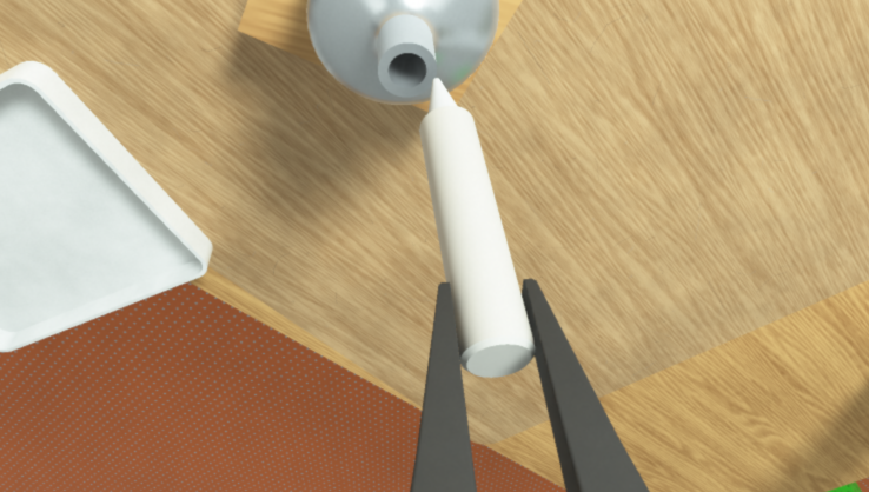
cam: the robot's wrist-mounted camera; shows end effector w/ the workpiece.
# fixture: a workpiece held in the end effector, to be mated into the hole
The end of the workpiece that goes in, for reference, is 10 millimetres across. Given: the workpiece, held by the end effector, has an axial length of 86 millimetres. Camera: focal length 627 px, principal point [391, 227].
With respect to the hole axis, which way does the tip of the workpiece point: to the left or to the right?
Left

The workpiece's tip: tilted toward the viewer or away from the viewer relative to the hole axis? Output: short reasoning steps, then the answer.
Tip at [436, 81]
50 mm back along its center line: [466, 214]
If it were straight, that would be at [453, 193]
The difference has a component of 23.8 px away from the viewer
At about 3.58 px/mm, that's 23.8 / 3.58 = 6.6 mm
Its tail end leans asin(6.6 / 50) = 8° that way, so its tip points toward the viewer
Final answer: Toward

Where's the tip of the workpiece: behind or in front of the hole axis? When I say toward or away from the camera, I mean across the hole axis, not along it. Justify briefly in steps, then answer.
Tip at [436, 81], hole at [407, 70]
Gap along the axis ≈ 14.4 mm
Pushed straight in, it lands at [432, 57]
Its miss has a component of 9.8 px toward the viewer
Scale that way ≈ 3.16 px/mm
Offset = 9.8 / 3.16 = 3.1 mm
Final answer: In front
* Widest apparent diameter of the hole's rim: 39 px
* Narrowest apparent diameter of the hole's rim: 35 px
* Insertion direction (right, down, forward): [-0.02, -0.65, 0.76]
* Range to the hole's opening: 19.0 cm
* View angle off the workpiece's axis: 36 degrees
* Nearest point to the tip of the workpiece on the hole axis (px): [409, 94]
